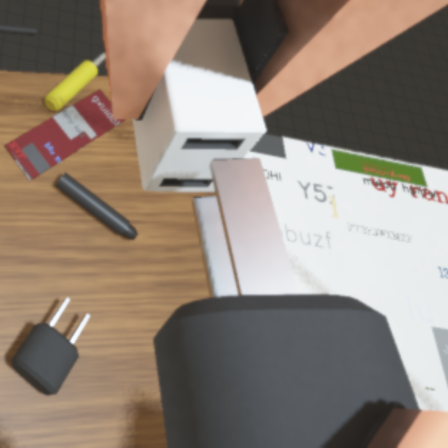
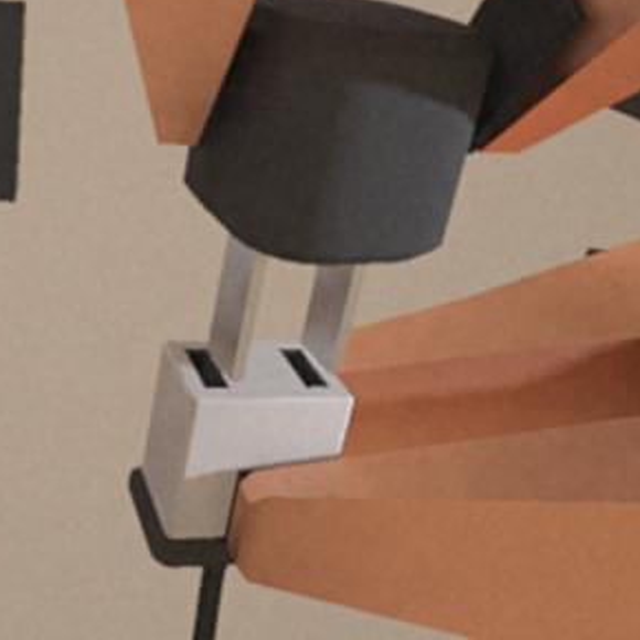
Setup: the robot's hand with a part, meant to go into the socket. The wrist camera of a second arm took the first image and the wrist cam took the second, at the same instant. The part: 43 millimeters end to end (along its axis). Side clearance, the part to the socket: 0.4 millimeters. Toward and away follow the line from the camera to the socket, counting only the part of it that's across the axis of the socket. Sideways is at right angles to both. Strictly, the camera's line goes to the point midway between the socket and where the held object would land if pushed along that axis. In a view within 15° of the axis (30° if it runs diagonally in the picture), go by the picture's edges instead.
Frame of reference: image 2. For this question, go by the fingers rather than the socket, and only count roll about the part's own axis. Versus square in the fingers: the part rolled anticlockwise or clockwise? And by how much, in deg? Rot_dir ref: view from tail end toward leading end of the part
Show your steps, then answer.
Across its leading end, its midline runs from (217, 367) to (324, 359)
Square in the fingers, that would run from (212, 357) to (331, 369)
So it's rolled about 16° anticlockwise
Answer: Anticlockwise, 16°

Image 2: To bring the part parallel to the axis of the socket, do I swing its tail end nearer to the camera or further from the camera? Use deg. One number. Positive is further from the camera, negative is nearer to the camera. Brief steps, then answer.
If it were straight, the part would be seen about 59° from end-on
It's seen about 59° from end-on
Its tail end leans 59 - 59 = 0°
Answer: 0

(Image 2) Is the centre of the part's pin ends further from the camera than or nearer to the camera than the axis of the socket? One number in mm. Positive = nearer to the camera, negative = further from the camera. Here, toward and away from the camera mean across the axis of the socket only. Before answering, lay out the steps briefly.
Image 2: leading end at (272, 363), socket at (255, 367)
Image 1: leading end at (222, 179), socket at (198, 164)
Let g be the gap along the axis, d the offset away from image 2's camera, and s the offset to the right in image 2
s ≈ 1.8 mm
In image 2 it looks 1.0 mm out along the axis: 0.85 g + 0.52 d - 0.01 s = 1.0
In image 1 it looks 2.6 mm out along the axis: 0.91 g - 0.33 d - 0.26 s = 2.6
Solving: g = 2.6 mm, d = -2.2 mm
Answer: 2.2

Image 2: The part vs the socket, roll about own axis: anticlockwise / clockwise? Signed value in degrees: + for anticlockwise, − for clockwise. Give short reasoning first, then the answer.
Across its leading end, its midline runs from (217, 367) to (324, 359)
Matched to the socket, that would run from (215, 363) to (327, 363)
So it's rolled about 6° anticlockwise
Answer: 6
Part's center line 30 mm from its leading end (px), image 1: (279, 420)
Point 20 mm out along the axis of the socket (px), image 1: (228, 305)
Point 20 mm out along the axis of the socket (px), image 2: (286, 218)
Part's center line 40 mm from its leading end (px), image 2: (343, 32)
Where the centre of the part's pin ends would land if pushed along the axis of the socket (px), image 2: (268, 382)
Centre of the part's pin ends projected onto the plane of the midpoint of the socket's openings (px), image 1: (218, 163)
